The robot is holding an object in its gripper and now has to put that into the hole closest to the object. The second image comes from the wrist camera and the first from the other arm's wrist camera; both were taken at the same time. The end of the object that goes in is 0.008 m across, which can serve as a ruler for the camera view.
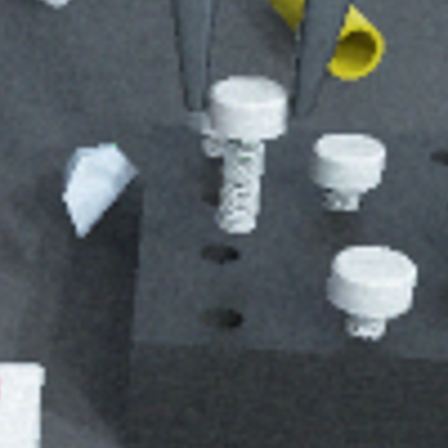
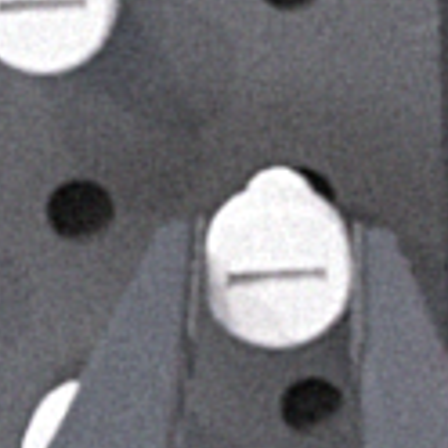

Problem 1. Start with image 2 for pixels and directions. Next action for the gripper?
Move the object 3 mm right and 2 mm down in the image. Then slide it straight in.
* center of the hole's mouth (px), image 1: (220, 253)
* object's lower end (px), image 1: (236, 224)
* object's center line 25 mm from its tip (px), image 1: (247, 112)
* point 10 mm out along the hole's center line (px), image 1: (224, 211)
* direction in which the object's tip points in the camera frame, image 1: [0.04, 0.84, 0.55]
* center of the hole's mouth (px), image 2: (302, 200)
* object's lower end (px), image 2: (279, 203)
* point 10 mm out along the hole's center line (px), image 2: (302, 222)
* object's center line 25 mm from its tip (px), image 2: (277, 264)
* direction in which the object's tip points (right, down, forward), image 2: [-0.01, -0.31, 0.95]
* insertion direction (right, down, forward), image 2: [-0.01, -0.31, 0.95]
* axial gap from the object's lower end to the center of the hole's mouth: 8 mm
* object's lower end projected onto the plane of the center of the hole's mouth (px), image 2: (280, 185)
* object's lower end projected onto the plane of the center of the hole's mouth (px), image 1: (232, 258)
